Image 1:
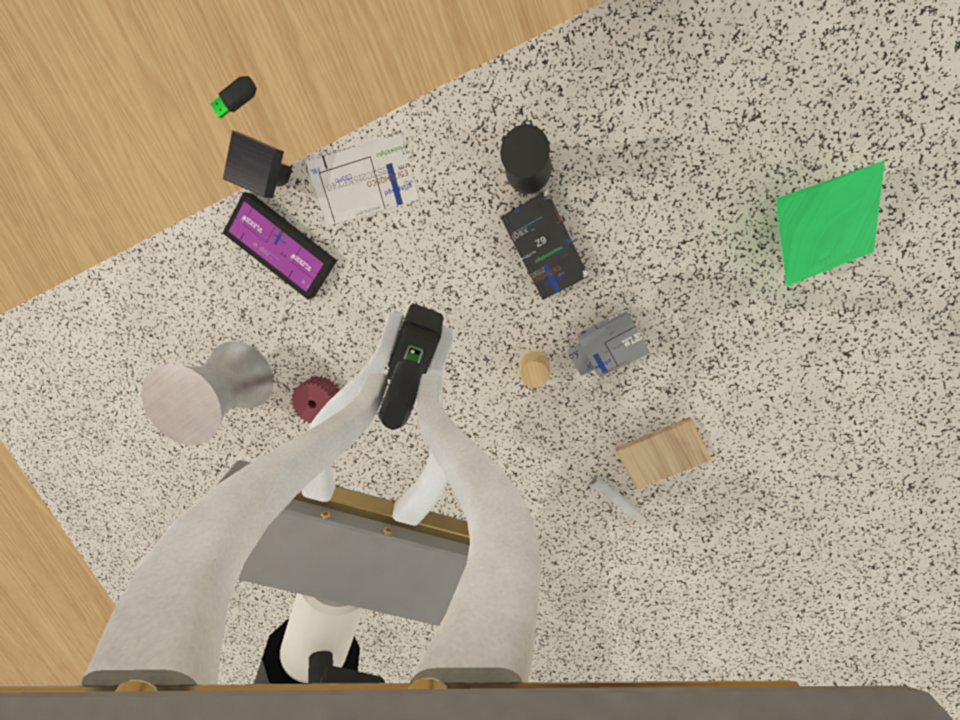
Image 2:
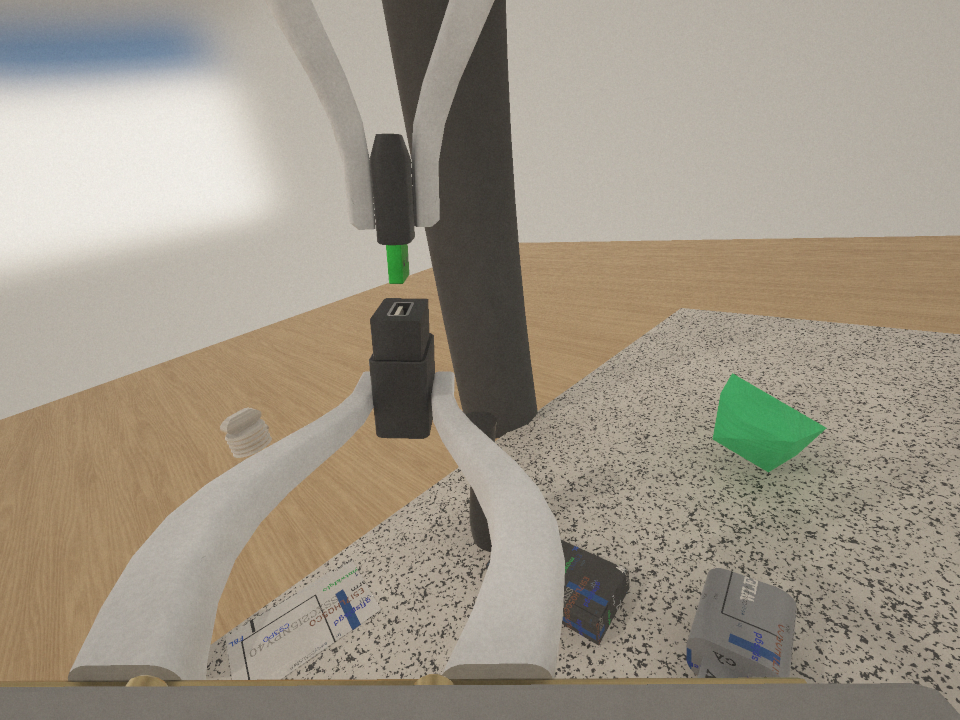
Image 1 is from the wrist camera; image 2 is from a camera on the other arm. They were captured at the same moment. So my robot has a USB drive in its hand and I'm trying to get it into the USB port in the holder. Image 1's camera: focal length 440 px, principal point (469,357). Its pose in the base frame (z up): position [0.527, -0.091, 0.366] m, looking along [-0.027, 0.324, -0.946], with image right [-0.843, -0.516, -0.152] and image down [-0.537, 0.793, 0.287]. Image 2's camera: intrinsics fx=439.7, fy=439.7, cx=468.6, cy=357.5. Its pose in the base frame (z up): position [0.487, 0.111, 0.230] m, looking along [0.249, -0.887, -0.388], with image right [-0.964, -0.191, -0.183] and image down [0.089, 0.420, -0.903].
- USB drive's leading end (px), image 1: (409,366)
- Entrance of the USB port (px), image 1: (410,361)
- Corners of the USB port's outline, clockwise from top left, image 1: (410,347), (421,351), (411,376), (400,372)
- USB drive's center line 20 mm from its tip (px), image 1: (403,387)
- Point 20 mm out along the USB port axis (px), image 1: (405,381)
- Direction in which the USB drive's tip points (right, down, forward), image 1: [-0.01, -0.36, 0.93]
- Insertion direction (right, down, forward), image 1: [-0.01, -0.37, 0.93]
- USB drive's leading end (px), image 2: (399,279)
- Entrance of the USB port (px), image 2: (401,308)
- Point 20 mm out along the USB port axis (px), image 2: (397,245)
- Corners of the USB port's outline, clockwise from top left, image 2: (396,302), (411,302), (405,315), (389,314)
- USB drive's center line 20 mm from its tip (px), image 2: (394,213)
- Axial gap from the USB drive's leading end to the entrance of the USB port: 9.1 mm
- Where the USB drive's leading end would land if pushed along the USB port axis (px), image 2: (401,306)
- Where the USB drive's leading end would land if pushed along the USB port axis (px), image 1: (411,357)
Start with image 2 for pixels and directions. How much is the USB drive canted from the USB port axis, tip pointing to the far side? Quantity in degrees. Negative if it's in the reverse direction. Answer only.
-1
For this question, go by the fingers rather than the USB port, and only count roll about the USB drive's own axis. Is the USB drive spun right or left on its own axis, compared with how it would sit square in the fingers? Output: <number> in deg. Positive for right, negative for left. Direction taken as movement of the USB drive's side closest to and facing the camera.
-21
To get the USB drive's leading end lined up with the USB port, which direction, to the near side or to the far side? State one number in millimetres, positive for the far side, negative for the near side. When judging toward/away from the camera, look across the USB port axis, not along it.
-1.9
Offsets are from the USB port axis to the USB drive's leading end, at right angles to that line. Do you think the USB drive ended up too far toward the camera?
No
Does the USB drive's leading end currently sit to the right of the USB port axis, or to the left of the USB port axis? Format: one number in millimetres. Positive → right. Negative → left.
0.2
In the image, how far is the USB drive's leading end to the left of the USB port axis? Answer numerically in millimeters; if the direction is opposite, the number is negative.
-0.2
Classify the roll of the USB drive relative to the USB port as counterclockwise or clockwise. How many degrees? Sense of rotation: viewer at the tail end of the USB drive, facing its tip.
0°
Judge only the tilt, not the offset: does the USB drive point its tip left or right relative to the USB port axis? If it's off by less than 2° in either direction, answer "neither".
neither
